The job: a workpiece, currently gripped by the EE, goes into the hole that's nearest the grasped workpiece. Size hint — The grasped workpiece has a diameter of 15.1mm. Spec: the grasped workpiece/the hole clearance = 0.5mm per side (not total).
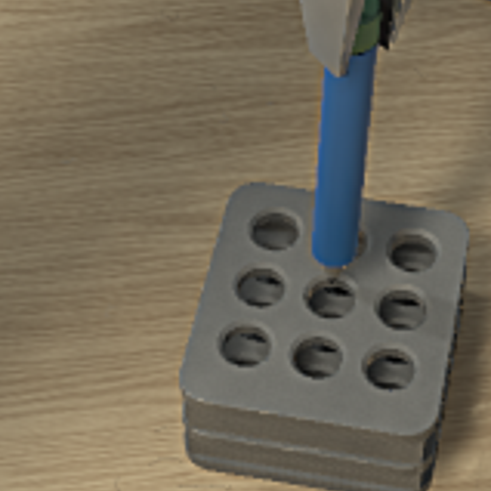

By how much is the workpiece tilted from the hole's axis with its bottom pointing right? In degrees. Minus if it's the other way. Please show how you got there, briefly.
Bottom at (331, 281)
50 mm back along its center line: (339, 193)
If it were straight, that would be at (333, 189)
The difference has a component of 5.8 px right
At about 3.14 px/mm, that's 5.8 / 3.14 = 1.8 mm
Its upper end leans asin(1.8 / 50) = 2° that way, so its bottom points left
Final answer: -2
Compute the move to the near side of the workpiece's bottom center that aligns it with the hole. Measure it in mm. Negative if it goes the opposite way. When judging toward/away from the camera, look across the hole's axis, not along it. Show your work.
Bottom at (331, 281), hole at (331, 295)
Gap along the axis ≈ 1.5 mm
Pushed straight in, it lands at (331, 284)
Its miss has a component of 11.5 px to the far side
Scale that way ≈ 2.42 px/mm
Offset = 11.5 / 2.42 = 4.8 mm
Final answer: 4.8
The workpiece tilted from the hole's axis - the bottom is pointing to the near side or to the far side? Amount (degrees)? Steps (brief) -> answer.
If it were straight, the workpiece would be seen about 36° from end-on
It's seen about 34° from end-on
Its upper end leans 36 - 34 = 2° to the near side, so its bottom points to the far side
Final answer: Far side, 2 deg
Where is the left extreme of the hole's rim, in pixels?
(307, 295)
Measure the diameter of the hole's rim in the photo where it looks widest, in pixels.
48 px
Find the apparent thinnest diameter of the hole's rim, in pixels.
39 px
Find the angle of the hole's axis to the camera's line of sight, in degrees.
35 deg
